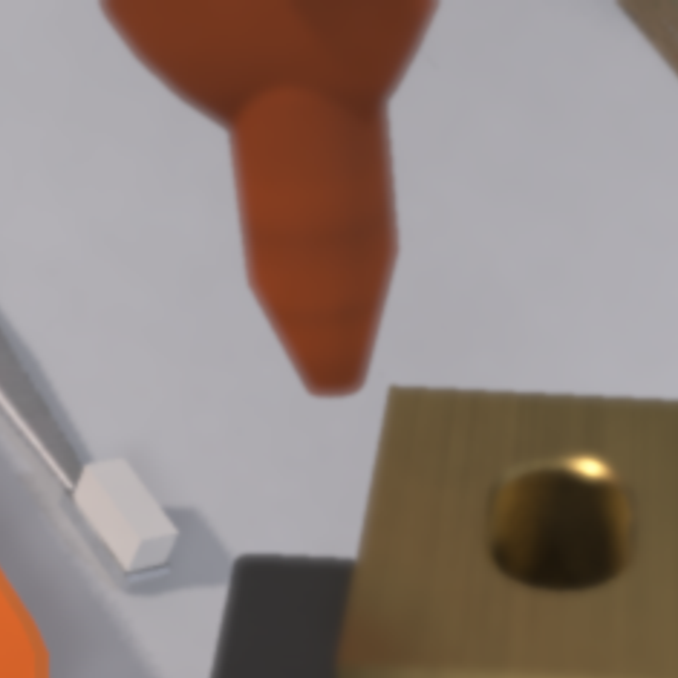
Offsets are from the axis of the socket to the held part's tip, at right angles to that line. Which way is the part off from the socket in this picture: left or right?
left
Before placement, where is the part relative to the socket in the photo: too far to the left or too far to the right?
It's too far to the left.
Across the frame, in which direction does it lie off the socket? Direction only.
left
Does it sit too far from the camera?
Yes.
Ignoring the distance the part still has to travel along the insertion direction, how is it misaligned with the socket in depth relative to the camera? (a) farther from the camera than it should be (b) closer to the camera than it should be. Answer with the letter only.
a
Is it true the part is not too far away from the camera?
No
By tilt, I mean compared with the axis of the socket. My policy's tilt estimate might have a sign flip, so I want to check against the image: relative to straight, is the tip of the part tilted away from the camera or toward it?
The tip is tilted toward the camera.
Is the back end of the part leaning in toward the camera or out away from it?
away
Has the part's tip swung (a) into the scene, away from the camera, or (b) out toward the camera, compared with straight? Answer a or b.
b
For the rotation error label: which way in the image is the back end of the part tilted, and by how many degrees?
Left, 4°
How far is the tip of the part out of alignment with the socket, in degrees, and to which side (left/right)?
4 degrees, right
